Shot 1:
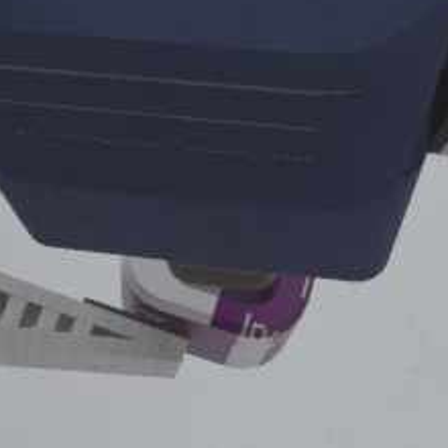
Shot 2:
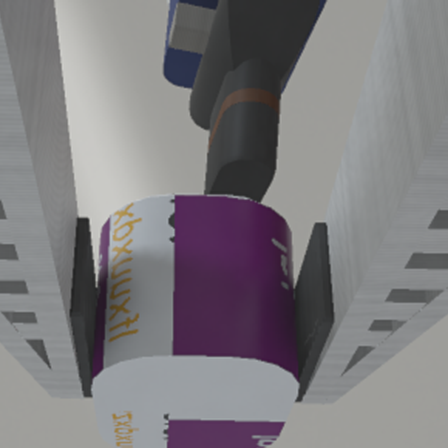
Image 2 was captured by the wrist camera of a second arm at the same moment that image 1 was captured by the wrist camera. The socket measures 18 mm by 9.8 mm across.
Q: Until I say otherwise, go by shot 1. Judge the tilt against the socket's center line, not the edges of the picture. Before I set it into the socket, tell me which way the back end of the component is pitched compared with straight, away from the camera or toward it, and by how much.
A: Toward the camera by 4°
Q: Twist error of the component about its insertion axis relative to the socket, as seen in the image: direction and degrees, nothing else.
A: counterclockwise 9°
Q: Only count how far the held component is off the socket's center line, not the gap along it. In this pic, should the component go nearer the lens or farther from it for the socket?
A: Farther
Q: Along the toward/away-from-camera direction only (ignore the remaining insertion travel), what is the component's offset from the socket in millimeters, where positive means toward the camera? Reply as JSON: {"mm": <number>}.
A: {"mm": 3.9}
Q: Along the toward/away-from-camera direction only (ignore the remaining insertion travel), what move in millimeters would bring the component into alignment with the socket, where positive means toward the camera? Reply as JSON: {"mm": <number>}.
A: {"mm": -3.9}
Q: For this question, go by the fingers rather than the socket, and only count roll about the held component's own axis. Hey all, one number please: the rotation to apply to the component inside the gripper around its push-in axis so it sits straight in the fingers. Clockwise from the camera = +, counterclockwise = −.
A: -6°
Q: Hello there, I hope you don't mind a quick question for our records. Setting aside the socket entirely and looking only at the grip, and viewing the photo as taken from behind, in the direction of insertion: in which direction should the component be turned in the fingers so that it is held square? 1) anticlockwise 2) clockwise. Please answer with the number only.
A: 1
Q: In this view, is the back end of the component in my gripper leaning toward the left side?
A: Yes
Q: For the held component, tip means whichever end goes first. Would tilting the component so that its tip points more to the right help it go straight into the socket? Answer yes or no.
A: no
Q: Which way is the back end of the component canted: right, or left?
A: It's canted left.
